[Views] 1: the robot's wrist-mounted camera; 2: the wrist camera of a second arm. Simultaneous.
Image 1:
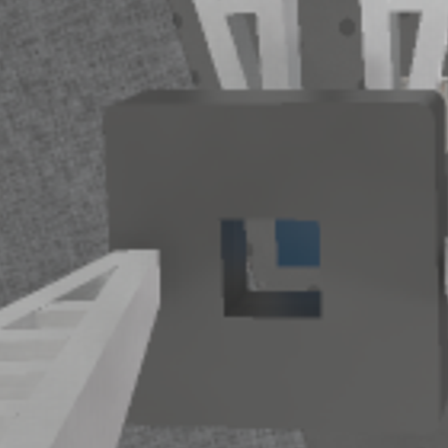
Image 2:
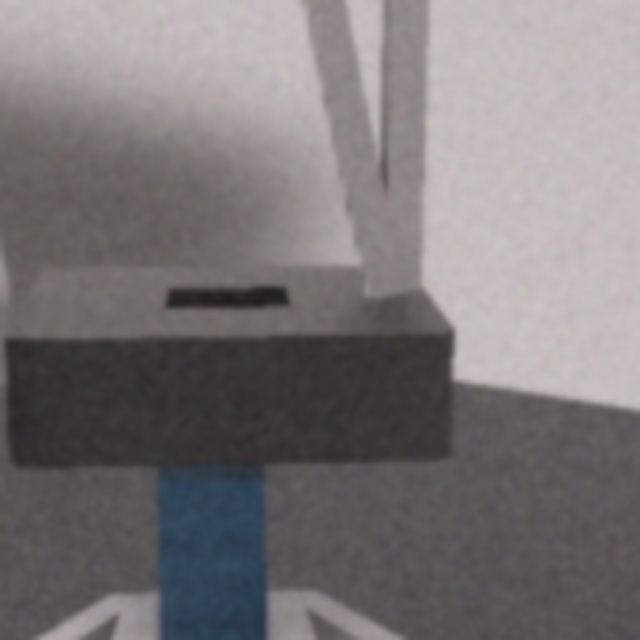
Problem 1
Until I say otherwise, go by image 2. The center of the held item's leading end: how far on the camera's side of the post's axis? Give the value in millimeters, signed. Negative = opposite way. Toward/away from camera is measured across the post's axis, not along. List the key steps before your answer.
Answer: Image 2: leading end at (229, 412), post at (210, 465)
Image 1: leading end at (292, 245), post at (315, 227)
Let g be the gap along the axis, d the offset away from image 2's camera, and s the offset to the right in image 2
s ≈ 1.8 mm
In image 2 it looks 4.9 mm out along the axis: 0.96 g + 0.27 d = 4.9
In image 1 it looks -0.7 mm across the axis (right is positive): 0.66 d - 0.75 s = -0.7
Solving: g = 4.8 mm, d = 1.0 mm
Final answer: -1.0

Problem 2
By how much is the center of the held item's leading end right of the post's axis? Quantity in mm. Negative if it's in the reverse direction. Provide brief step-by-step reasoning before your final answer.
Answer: Leading end at (229, 412), post at (210, 465)
Gap along the axis ≈ 4.8 mm
Pushed straight on, it lands at (230, 462)
Its miss has a component of 19.4 px right
Scale that way ≈ 10.69 px/mm
Offset = 19.4 / 10.69 = 1.8 mm
Final answer: 1.8
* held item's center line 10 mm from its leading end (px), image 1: (272, 267)
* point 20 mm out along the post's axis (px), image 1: (277, 270)
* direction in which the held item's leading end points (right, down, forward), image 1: [0.16, -0.14, 0.98]
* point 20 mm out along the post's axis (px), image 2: (207, 252)
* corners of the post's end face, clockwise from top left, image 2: (159, 452), (262, 451), (265, 479), (156, 481)
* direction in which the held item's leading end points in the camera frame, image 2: [0.00, 0.97, 0.24]
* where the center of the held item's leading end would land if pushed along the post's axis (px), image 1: (300, 235)
